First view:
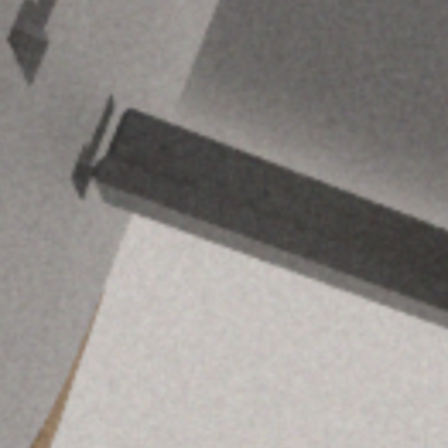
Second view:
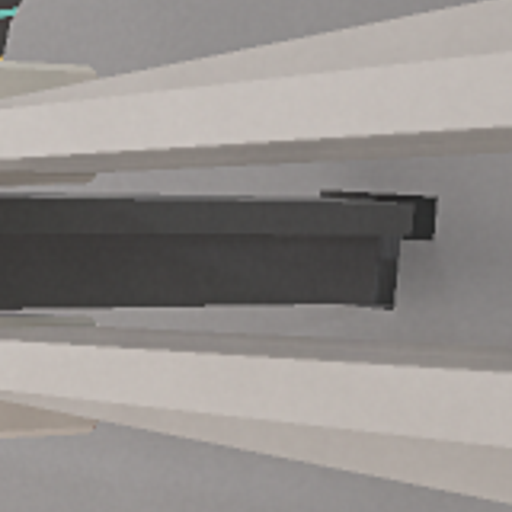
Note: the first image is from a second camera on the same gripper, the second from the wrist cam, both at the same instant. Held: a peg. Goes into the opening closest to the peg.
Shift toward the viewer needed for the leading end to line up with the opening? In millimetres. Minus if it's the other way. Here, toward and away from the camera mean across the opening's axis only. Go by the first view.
-0.1
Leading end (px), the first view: [109, 149]
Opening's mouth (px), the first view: [95, 144]
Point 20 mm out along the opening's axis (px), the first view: [308, 225]
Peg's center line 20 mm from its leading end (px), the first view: [322, 230]
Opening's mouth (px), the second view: [371, 250]
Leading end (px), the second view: [361, 250]
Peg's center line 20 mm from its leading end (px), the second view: [178, 250]
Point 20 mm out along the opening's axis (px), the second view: [190, 250]
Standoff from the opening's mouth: 1.3 mm
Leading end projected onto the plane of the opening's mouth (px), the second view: [373, 250]
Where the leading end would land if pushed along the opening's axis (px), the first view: [94, 144]

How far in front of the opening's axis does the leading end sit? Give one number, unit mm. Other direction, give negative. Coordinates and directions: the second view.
0.1

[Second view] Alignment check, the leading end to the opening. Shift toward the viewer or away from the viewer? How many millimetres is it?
0.1 mm away
